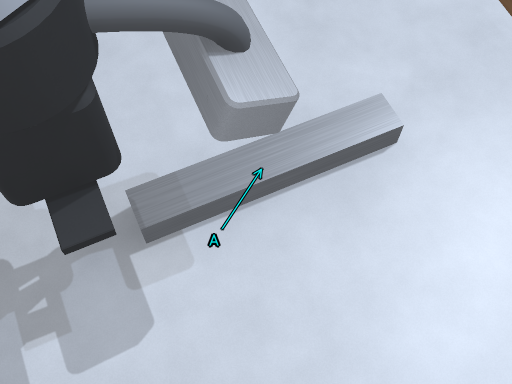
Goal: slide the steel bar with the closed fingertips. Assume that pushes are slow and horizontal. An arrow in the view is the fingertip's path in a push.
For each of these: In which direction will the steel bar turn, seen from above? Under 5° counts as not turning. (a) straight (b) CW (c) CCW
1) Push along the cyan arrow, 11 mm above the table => b
